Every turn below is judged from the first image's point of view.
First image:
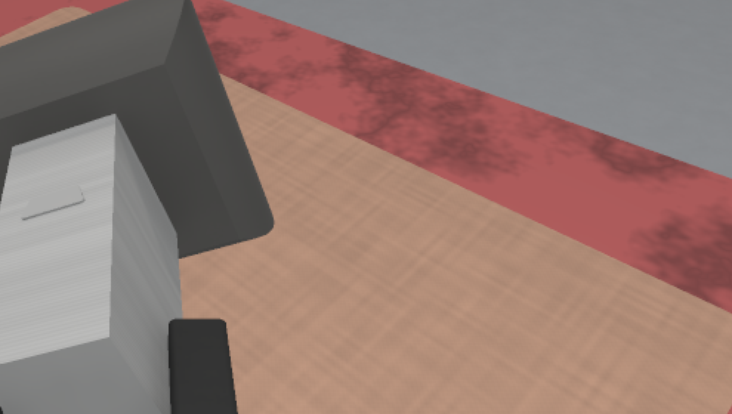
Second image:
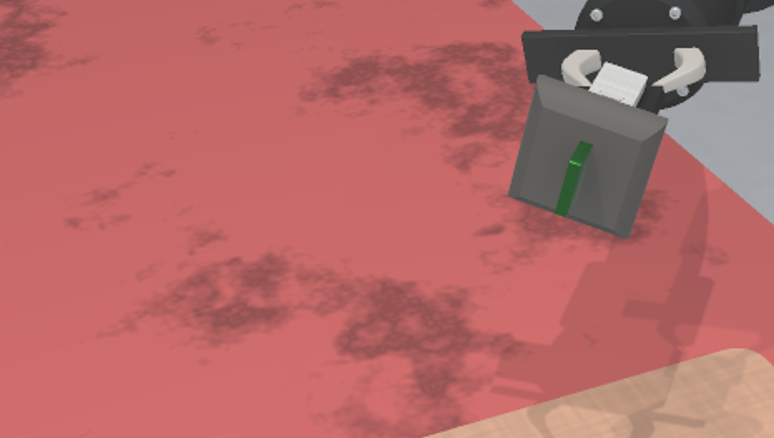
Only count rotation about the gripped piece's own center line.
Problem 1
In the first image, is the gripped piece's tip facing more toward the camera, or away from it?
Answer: Away

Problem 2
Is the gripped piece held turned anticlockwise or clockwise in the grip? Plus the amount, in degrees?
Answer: 21.4° anticlockwise

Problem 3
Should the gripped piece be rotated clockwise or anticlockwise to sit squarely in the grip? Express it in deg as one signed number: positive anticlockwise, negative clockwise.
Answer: -21.4
